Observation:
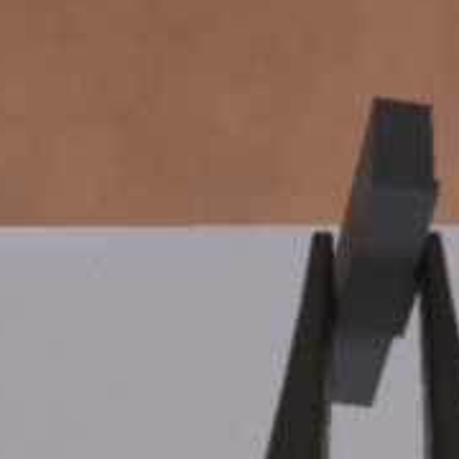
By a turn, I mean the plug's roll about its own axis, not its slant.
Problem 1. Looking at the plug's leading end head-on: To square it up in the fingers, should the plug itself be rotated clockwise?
yes
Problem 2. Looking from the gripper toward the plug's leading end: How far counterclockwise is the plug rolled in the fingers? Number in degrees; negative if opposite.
-11.0
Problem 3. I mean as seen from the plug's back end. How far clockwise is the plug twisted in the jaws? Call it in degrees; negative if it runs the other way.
+11.0
